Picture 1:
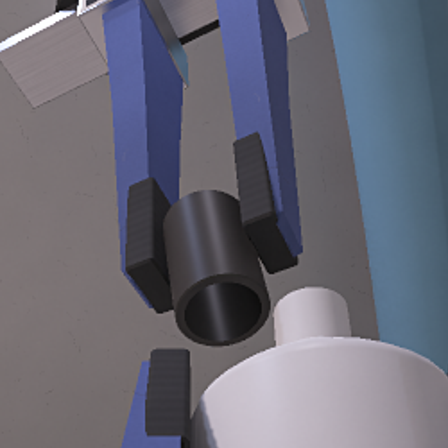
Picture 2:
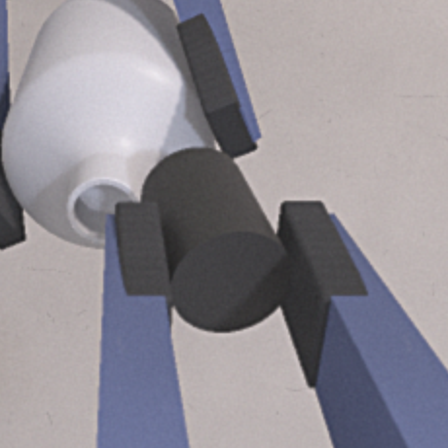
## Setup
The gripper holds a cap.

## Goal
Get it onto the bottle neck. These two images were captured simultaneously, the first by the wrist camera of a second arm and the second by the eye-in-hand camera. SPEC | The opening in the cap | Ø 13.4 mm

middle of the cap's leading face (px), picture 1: [223, 312]
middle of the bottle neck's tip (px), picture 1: [310, 311]
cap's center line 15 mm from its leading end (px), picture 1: [212, 259]
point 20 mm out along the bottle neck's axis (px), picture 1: [300, 228]
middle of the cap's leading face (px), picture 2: [191, 193]
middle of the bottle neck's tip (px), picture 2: [103, 212]
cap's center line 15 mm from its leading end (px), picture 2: [214, 244]
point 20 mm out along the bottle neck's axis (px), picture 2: [99, 275]
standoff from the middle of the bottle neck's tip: 1.4 mm
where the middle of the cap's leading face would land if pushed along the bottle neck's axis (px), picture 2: [191, 189]
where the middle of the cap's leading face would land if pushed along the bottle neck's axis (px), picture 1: [223, 319]
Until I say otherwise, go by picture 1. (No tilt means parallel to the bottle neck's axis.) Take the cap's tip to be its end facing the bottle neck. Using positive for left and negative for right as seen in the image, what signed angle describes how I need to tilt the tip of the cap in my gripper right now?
7°
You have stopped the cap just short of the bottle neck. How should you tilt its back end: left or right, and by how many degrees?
Right, 7°
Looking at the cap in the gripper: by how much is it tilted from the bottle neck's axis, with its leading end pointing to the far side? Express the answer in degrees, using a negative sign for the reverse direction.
-6
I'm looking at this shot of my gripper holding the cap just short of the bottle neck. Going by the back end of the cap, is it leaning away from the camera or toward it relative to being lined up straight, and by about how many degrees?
Away from the camera, 6°
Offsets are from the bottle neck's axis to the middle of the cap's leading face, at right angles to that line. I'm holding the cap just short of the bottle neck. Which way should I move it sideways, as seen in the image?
Right.
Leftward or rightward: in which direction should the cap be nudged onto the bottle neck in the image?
Rightward
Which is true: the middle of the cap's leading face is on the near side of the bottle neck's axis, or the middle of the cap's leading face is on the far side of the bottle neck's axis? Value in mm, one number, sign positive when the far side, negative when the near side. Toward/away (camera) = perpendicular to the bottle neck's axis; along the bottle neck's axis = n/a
+0.2
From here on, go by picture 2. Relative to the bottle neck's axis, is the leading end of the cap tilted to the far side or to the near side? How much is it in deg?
4 deg to the near side
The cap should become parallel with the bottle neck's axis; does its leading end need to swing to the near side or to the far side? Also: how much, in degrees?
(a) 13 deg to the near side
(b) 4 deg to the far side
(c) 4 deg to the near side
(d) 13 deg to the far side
b
